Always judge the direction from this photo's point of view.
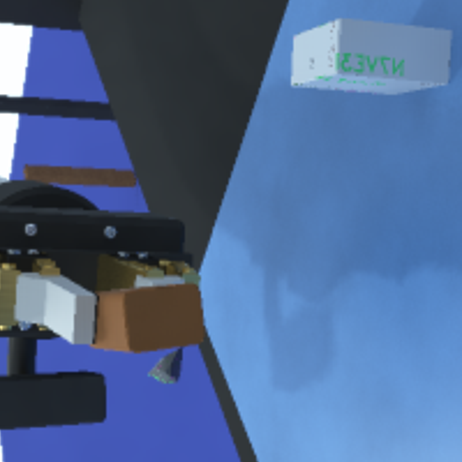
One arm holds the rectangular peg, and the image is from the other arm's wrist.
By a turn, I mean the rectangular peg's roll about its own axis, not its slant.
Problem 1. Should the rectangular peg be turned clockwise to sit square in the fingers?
Yes

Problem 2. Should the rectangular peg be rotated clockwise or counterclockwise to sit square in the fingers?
Clockwise
